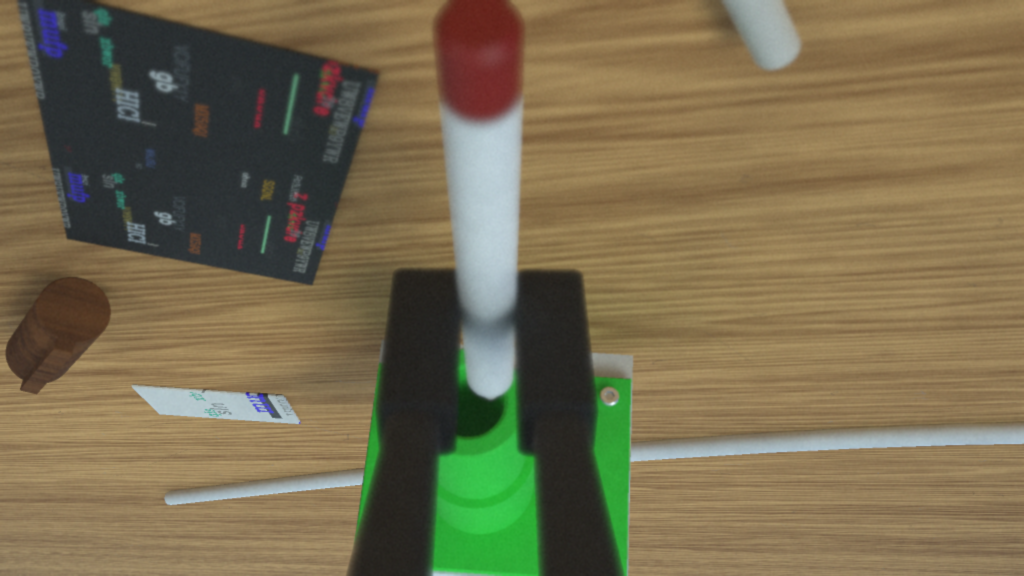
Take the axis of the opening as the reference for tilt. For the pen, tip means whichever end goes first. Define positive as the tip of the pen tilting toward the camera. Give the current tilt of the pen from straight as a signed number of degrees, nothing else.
-2
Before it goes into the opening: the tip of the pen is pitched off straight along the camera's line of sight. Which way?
Away from the lens
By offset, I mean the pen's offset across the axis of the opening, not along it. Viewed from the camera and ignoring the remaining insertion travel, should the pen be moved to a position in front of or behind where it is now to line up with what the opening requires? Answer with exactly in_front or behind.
behind
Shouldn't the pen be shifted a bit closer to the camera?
No
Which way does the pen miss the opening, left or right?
right
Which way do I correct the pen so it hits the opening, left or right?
left
